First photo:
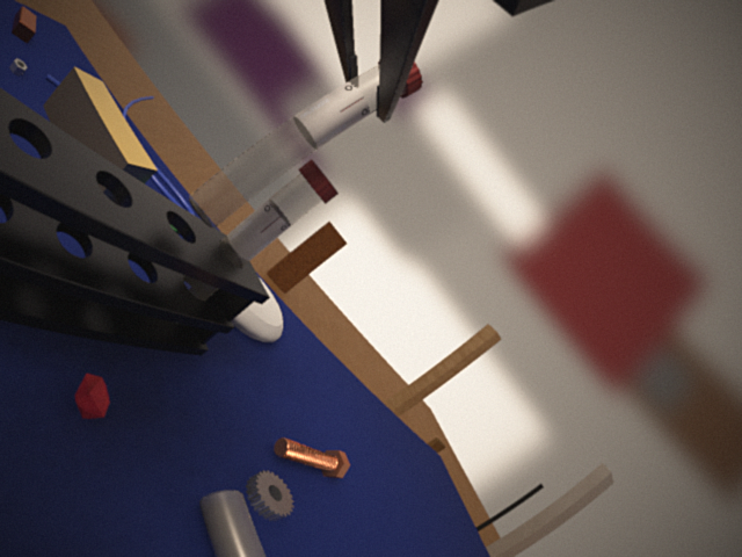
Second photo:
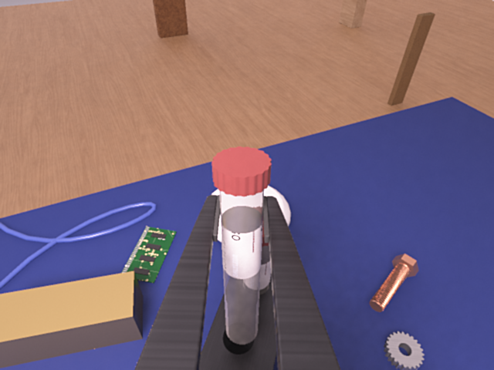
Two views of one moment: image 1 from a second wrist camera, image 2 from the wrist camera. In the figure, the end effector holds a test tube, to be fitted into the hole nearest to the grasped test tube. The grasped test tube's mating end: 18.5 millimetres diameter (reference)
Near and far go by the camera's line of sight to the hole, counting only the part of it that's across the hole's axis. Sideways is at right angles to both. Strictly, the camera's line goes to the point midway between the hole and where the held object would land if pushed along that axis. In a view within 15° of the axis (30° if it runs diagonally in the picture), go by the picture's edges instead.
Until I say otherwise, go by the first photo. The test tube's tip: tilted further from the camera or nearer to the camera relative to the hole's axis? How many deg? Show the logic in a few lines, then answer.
If it were straight, the test tube would be seen about 73° from end-on
It's seen about 79° from end-on
Its top leans 79 - 73 = 6° further from the camera, so its tip points nearer to the camera
Final answer: 6° nearer
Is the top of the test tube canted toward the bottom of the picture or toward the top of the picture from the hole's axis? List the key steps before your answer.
Tip at (200, 213)
50 mm back along its center line: (290, 143)
If it were straight, that would be at (287, 138)
The difference has a component of 5.9 px toward the bottom of the picture
At about 2.25 px/mm, that's 5.9 / 2.25 = 2.6 mm
Its top leans asin(2.6 / 50) = 3° that way, so its tip points toward the top of the picture
Final answer: Down
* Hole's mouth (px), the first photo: (181, 226)
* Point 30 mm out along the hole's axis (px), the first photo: (229, 182)
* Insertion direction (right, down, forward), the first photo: [-0.79, 0.61, 0.05]
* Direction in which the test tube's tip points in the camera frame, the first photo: [-0.79, 0.61, -0.08]
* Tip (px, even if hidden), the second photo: (241, 329)
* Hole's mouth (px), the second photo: (238, 337)
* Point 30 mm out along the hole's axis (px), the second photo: (238, 314)
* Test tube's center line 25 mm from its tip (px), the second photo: (241, 304)
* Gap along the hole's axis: 11.5 mm
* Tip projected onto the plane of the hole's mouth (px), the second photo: (241, 338)
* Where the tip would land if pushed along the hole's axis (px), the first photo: (183, 230)
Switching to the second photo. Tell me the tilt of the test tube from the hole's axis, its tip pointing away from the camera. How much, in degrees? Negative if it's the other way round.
-7
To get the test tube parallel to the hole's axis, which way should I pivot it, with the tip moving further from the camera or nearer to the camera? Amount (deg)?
7° further
